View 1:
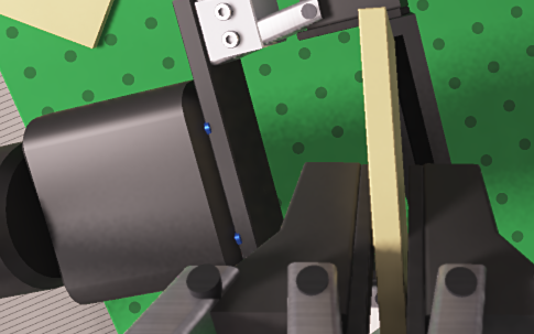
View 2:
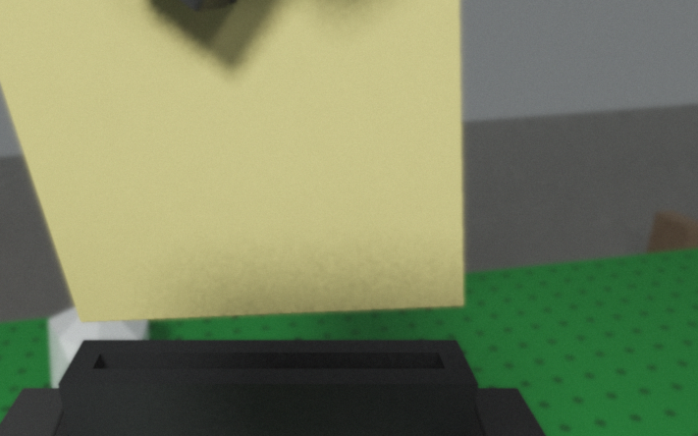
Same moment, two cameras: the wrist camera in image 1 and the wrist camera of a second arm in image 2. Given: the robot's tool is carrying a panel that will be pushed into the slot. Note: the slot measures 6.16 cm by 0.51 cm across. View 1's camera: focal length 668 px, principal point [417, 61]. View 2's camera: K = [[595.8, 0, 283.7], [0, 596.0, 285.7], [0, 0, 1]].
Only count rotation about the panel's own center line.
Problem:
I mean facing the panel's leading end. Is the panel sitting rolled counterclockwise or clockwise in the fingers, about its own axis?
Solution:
Clockwise
